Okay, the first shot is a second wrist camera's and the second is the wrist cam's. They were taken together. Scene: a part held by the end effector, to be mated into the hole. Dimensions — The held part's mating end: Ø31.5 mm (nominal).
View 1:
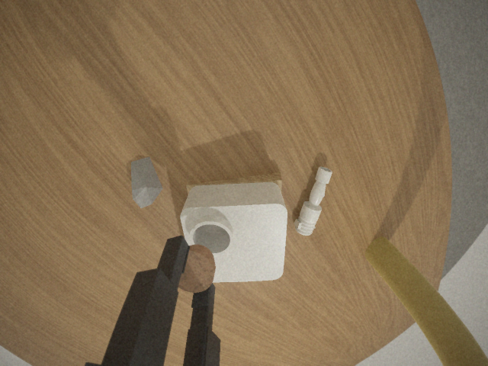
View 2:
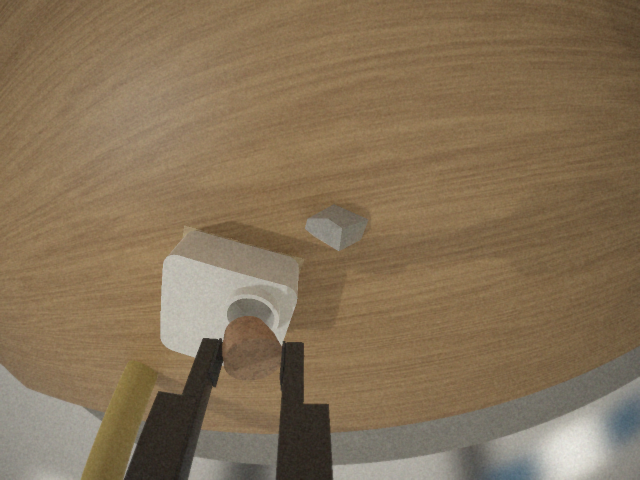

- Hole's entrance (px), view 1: [211, 239]
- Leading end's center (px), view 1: [198, 259]
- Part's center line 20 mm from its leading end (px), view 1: [191, 270]
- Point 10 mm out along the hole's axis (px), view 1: [210, 247]
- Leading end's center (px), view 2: [245, 332]
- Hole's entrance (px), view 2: [250, 317]
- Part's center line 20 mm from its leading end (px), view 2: [253, 356]
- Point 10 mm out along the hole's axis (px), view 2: [248, 327]
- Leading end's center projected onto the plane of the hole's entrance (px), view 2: [251, 308]
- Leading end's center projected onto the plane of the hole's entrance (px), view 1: [202, 240]
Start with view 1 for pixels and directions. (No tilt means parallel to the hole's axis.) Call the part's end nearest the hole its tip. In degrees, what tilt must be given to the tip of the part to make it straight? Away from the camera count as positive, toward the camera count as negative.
-19°
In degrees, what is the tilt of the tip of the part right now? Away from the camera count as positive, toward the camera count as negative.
+19°
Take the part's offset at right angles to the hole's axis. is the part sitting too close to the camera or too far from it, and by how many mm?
too far from the camera, 3 mm
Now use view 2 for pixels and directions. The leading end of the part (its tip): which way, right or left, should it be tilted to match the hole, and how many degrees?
Right, 20°
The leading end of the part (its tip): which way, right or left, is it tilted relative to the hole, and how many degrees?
Left, 20°
